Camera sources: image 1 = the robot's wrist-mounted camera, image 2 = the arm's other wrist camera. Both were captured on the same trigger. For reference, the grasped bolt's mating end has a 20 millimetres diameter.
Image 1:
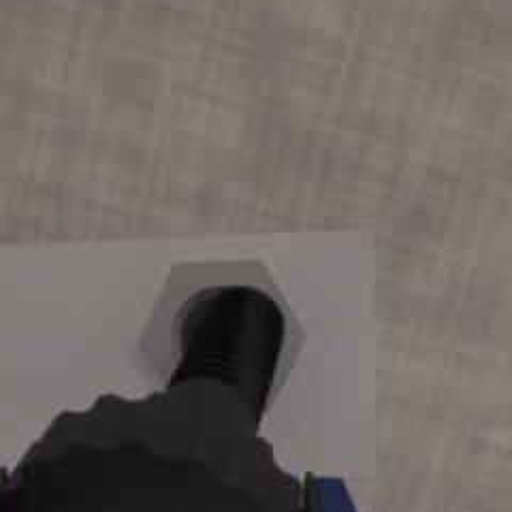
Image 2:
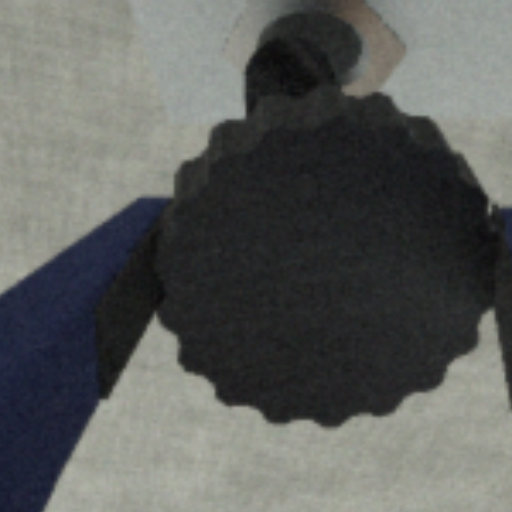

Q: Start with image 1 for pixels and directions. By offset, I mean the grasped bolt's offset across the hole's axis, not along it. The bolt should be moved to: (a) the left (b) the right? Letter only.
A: a

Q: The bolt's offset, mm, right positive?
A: 5.5 mm

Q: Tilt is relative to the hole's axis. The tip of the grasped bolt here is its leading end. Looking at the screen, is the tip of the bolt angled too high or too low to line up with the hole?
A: Too high

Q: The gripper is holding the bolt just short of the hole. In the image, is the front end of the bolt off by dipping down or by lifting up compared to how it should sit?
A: up

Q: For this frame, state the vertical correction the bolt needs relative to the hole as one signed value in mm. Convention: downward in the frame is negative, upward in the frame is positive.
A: -3.1 mm

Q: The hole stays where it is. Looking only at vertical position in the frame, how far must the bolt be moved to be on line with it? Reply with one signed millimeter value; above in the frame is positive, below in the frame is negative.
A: -3.1 mm

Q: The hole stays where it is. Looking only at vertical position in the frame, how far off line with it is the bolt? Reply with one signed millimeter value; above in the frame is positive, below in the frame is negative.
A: +3.1 mm

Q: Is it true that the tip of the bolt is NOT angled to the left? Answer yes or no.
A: yes
